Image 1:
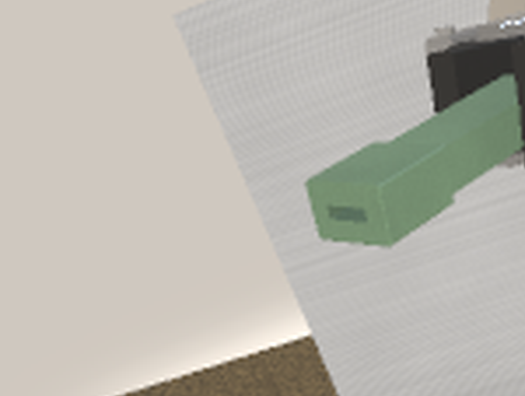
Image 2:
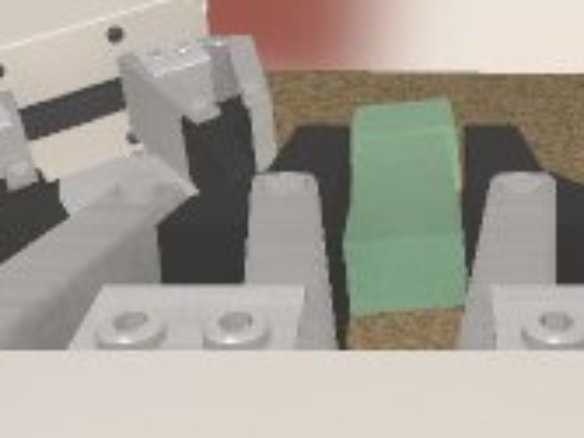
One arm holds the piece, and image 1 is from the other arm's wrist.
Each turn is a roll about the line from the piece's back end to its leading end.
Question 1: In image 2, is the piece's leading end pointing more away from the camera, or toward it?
away
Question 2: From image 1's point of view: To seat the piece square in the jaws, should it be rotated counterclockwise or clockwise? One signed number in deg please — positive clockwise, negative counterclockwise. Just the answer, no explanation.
-5.3
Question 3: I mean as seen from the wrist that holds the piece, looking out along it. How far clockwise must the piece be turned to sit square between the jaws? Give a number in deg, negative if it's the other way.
5.3
